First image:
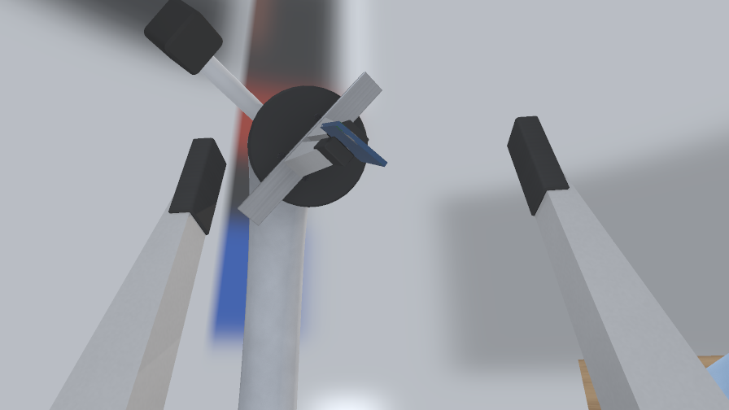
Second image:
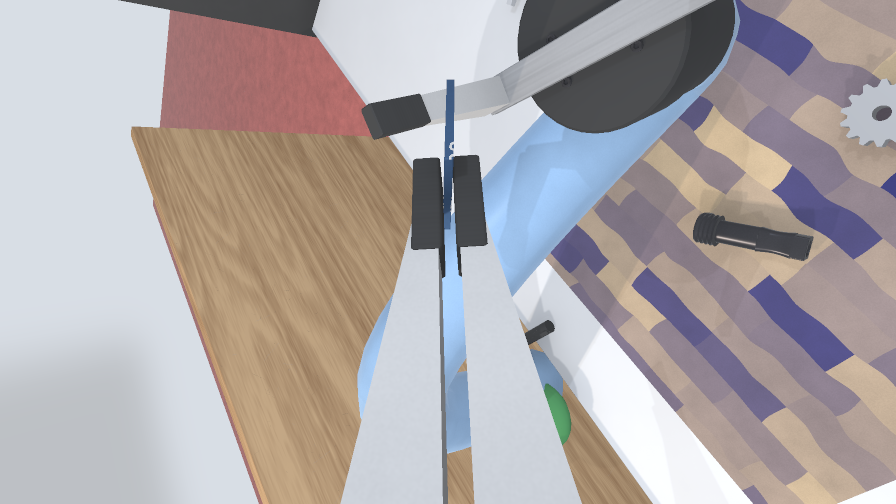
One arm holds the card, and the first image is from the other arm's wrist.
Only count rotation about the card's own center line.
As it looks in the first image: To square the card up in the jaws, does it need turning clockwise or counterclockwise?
Clockwise
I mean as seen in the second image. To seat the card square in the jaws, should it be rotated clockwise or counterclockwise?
Counterclockwise
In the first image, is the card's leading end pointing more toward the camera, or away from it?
Toward
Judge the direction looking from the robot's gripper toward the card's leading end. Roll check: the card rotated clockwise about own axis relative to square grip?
Yes
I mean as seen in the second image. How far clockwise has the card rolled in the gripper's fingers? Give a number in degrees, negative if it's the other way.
5
